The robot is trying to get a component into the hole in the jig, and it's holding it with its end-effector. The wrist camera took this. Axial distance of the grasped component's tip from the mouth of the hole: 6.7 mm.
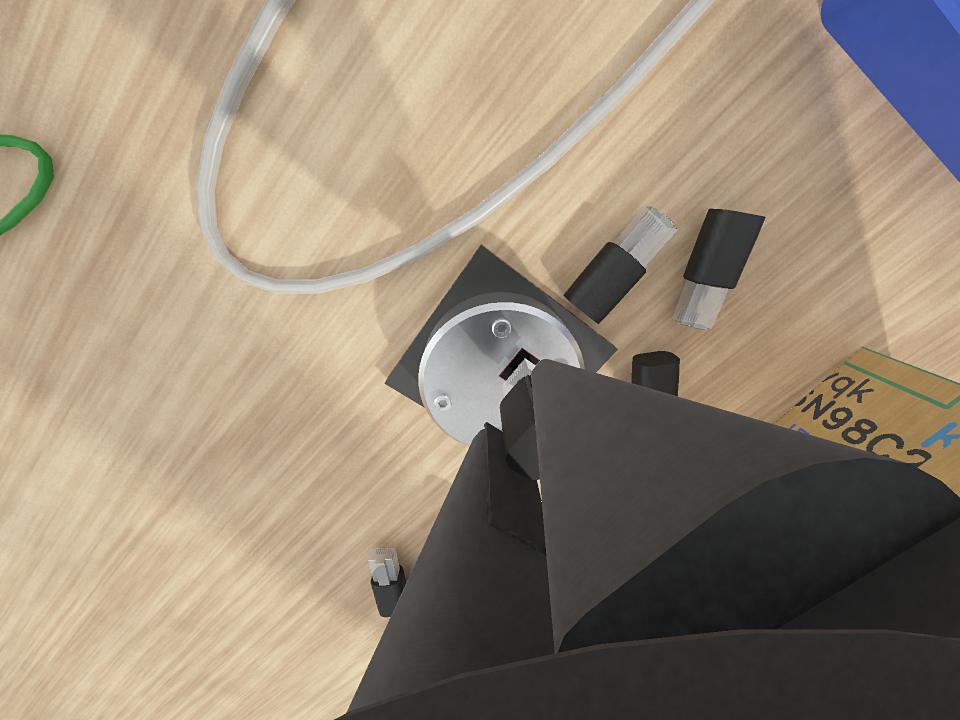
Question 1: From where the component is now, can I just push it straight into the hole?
Yes. It's lined up and straight, so push it straight in.
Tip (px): (521, 377)
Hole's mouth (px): (519, 368)
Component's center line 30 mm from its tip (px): (535, 430)
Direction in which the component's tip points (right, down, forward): [-0.01, -0.39, 0.92]
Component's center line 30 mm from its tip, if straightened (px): (535, 431)
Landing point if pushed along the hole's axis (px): (519, 368)
